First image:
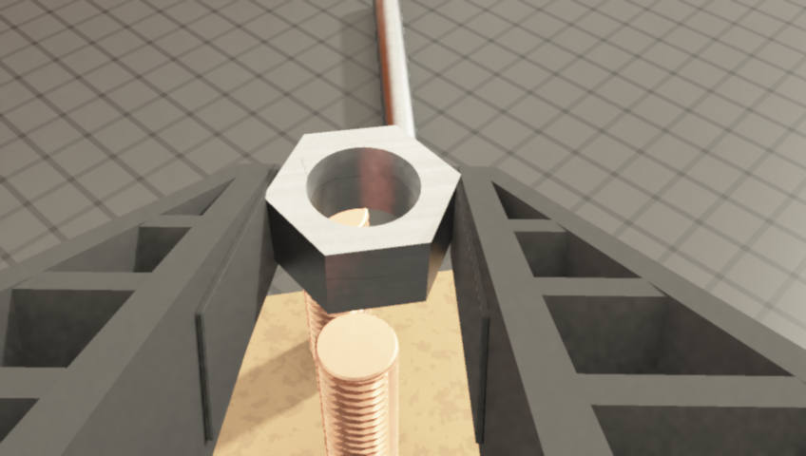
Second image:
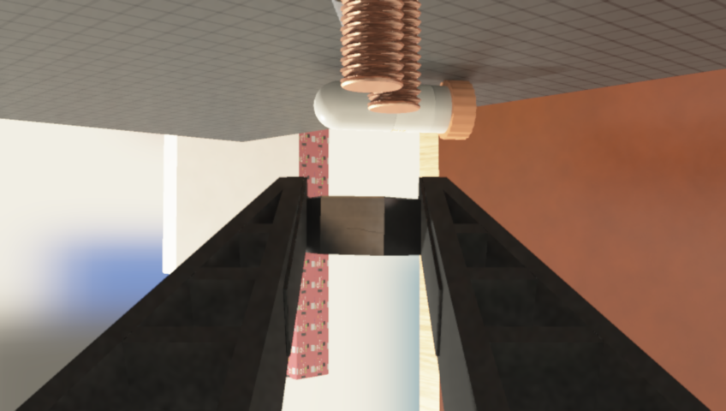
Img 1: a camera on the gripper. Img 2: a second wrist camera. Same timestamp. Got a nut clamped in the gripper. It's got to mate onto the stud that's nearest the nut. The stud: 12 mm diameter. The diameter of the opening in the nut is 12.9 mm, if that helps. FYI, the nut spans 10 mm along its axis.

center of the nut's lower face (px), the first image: x=364, y=246
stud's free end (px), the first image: x=356, y=344
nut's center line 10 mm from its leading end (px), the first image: x=363, y=186
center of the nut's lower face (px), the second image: x=363, y=198
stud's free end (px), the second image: x=372, y=87
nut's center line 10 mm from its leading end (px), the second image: x=362, y=252
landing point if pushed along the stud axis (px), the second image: x=363, y=86
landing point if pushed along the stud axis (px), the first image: x=367, y=347

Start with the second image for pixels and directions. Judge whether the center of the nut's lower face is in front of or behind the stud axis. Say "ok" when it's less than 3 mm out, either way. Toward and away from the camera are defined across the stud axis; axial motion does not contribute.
ok

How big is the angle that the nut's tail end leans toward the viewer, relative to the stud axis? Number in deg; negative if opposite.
0

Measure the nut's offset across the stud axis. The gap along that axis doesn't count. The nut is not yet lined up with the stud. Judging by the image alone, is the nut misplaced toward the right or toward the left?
Toward the left

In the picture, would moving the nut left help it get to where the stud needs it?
No
